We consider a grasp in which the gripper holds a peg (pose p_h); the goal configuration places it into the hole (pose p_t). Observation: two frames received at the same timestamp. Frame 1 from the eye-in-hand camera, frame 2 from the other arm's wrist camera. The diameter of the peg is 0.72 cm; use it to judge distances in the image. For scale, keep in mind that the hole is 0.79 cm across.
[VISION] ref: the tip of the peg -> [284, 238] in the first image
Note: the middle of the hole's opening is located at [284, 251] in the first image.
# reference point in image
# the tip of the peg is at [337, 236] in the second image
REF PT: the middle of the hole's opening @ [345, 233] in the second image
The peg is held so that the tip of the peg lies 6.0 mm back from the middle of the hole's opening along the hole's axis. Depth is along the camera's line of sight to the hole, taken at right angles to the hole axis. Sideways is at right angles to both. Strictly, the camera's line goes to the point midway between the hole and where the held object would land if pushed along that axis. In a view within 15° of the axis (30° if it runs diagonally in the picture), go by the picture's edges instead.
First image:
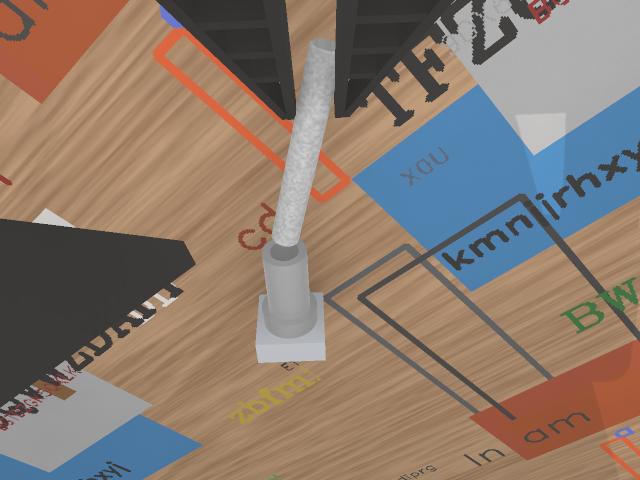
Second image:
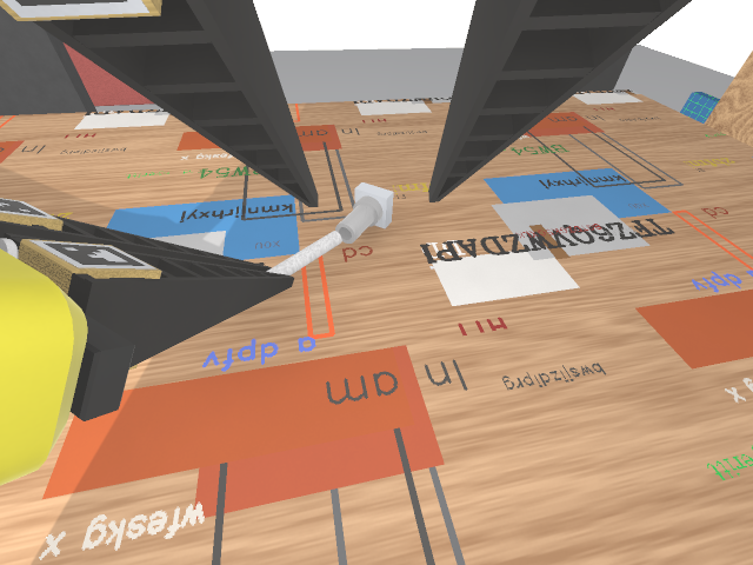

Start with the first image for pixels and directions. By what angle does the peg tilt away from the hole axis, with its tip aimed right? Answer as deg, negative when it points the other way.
-13.6
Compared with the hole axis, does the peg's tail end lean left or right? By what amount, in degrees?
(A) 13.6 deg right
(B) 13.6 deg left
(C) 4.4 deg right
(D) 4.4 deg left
A
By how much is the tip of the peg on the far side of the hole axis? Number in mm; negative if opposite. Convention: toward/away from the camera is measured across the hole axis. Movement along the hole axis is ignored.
-1.9
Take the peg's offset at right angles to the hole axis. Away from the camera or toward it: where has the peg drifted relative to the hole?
Toward it
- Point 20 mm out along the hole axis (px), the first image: [278, 190]
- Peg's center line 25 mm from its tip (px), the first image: [302, 156]
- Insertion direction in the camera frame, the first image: [0.03, 0.76, 0.65]
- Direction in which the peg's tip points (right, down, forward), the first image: [-0.20, 0.76, 0.62]
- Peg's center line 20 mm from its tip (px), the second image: [307, 255]
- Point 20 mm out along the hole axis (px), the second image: [323, 255]
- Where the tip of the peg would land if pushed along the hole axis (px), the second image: [344, 230]
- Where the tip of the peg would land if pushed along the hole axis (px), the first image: [286, 255]
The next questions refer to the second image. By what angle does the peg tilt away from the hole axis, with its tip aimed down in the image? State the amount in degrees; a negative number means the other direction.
10.6
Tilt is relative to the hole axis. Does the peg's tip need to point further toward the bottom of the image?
No
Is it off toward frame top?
Yes
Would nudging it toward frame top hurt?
Yes
